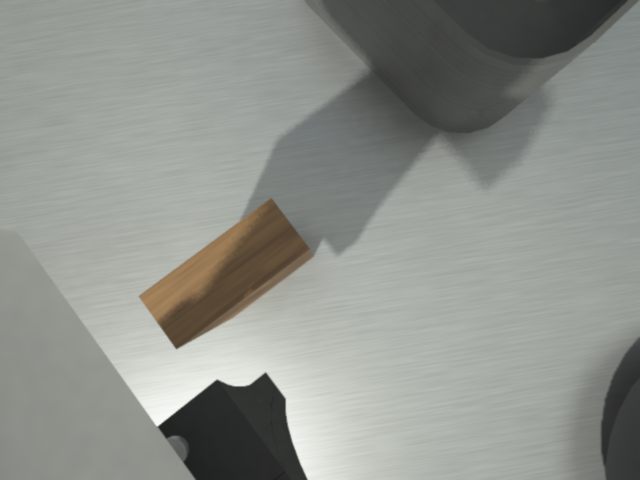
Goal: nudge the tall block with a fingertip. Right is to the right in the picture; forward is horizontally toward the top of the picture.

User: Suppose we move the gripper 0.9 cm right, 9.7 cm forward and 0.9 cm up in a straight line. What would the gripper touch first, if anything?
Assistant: The tall block
